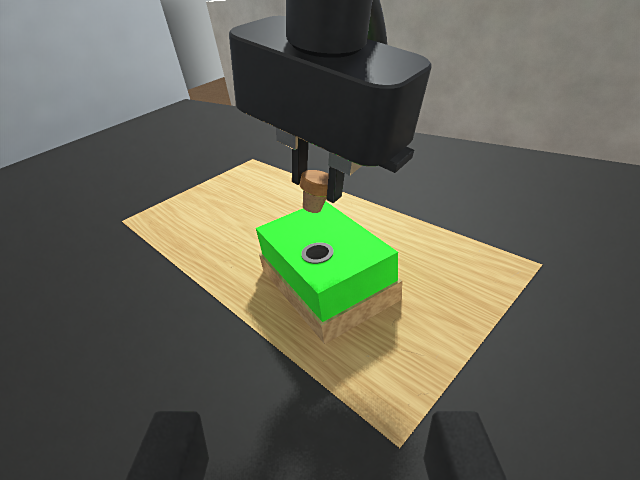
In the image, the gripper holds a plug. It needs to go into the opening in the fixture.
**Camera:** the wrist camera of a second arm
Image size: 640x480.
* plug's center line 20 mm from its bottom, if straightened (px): (308, 183)
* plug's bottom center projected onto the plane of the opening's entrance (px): (318, 251)
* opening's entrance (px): (317, 252)
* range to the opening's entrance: 30.0 cm
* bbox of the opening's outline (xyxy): [305, 245, 328, 259]
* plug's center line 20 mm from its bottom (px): (317, 183)

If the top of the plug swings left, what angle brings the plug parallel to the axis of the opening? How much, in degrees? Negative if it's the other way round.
19

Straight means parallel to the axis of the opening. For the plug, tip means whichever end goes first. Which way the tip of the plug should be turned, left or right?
It should be turned to the right.
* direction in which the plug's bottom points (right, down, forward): [-0.21, 0.82, 0.54]

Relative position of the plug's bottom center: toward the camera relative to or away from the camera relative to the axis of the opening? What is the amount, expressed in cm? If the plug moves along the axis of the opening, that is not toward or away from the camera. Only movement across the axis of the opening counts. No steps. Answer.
away, 0.05 cm
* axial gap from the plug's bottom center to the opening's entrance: 3.96 cm
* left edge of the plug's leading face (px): (302, 206)

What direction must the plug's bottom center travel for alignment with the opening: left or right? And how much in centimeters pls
left, 0.09 cm
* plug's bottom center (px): (312, 208)

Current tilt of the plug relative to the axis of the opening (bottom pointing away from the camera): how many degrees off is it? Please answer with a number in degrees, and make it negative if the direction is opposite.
-2
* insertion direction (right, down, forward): [0.12, 0.80, 0.59]
